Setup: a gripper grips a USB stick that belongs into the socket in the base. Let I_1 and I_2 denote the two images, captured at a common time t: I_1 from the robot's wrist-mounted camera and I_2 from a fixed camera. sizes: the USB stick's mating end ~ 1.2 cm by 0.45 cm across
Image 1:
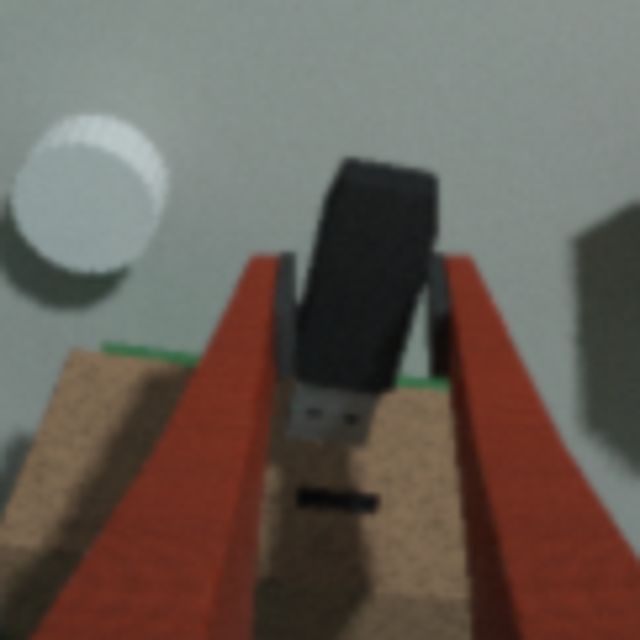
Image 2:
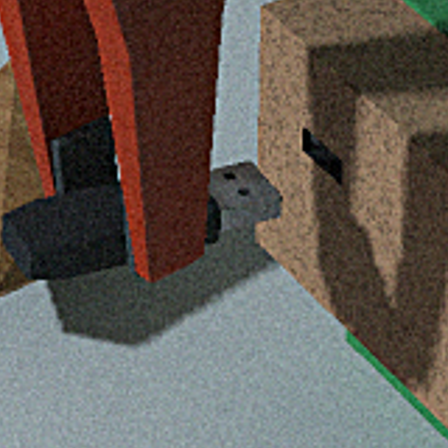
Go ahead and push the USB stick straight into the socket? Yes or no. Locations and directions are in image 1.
No. Swing the USB stick's back end 6° left and 3° away from the camera, pivoting on its leading end. Shift the USB stick 3 mm right. Then slide it straight in.
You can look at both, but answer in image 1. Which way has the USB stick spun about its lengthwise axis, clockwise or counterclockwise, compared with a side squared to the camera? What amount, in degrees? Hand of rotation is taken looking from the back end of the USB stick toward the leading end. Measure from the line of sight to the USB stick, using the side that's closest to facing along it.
7° counterclockwise
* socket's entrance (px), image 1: (337, 500)
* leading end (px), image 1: (325, 434)
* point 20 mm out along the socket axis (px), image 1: (350, 400)
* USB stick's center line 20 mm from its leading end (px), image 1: (351, 330)
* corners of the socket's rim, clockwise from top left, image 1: (297, 485), (379, 493), (379, 515), (294, 507)
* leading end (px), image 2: (266, 188)
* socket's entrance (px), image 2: (322, 156)
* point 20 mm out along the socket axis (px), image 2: (222, 192)
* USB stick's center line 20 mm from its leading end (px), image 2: (158, 213)
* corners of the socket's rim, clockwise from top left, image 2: (302, 125), (343, 162), (342, 187), (301, 149)
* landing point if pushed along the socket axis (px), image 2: (331, 164)
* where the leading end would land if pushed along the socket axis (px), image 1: (318, 499)
